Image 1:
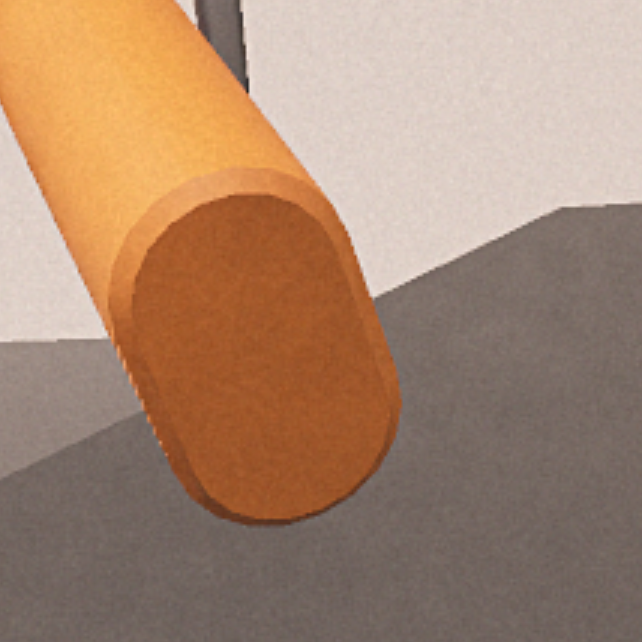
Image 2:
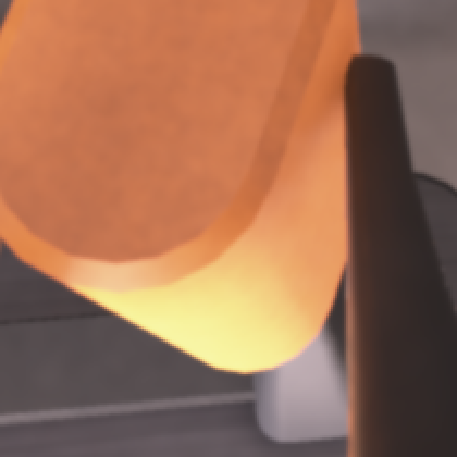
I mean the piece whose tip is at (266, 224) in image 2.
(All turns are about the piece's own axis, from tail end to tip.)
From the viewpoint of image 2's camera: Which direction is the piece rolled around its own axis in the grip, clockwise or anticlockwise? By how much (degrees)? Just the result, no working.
17° clockwise

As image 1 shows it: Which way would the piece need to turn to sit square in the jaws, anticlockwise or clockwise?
Clockwise

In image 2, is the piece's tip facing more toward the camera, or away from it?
Away
